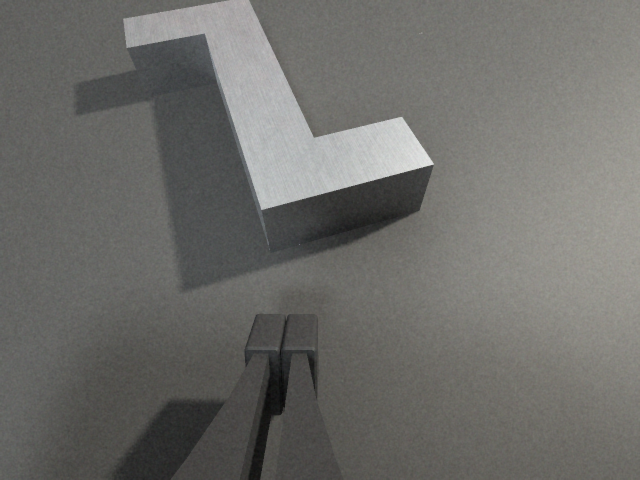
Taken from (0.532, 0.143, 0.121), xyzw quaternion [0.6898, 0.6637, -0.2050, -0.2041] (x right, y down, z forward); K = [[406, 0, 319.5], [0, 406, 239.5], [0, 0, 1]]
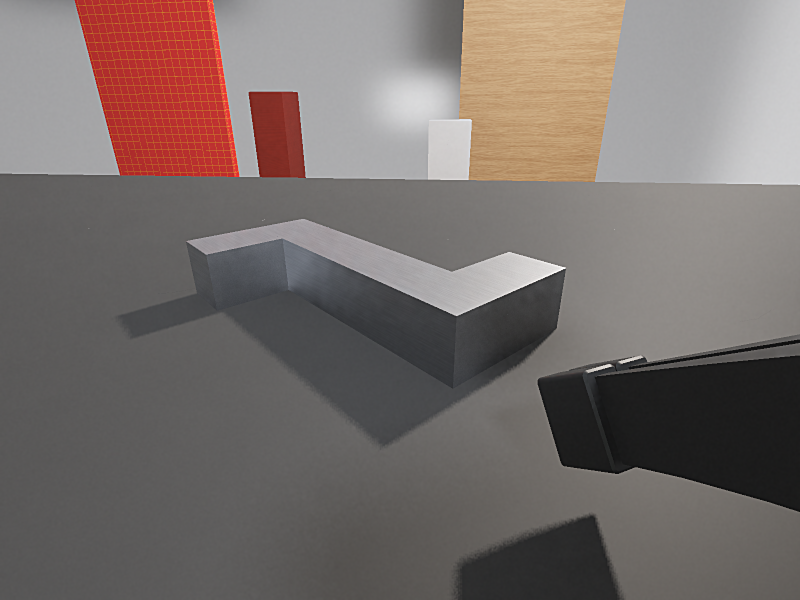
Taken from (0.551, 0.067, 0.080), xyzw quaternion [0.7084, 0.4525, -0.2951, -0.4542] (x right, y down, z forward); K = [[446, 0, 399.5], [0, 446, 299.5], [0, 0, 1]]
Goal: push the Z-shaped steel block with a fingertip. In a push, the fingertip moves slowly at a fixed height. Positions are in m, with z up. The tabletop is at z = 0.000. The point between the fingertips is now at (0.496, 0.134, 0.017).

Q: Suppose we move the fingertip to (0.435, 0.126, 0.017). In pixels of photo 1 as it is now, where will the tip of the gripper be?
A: (264, 173)

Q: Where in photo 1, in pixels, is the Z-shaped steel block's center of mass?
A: (257, 105)

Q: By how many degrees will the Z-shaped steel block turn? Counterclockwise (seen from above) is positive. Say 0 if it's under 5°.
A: 0

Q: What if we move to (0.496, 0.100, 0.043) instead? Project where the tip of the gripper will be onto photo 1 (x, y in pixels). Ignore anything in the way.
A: (111, 308)
